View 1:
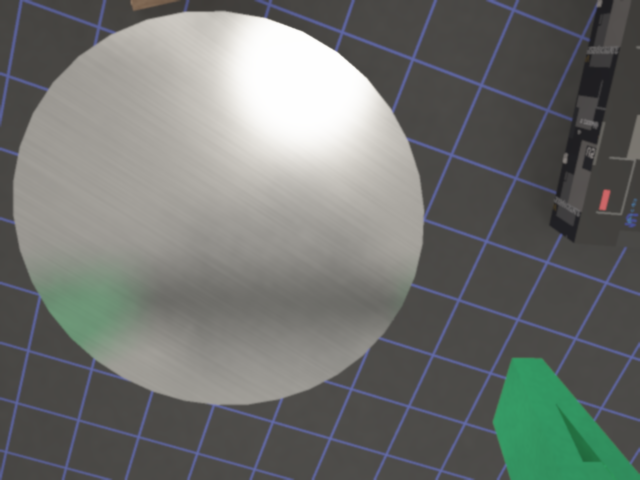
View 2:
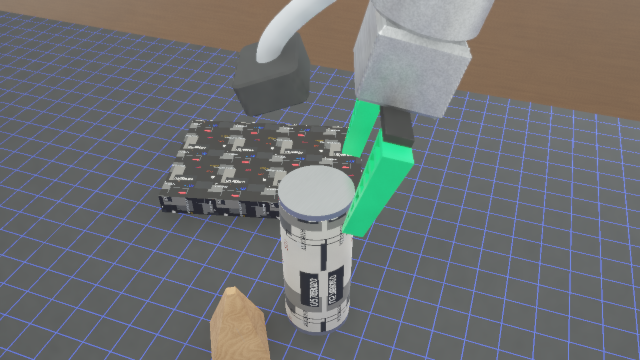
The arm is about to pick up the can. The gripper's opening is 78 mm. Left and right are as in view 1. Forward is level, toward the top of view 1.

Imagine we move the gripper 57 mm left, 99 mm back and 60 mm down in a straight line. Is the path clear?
Yes
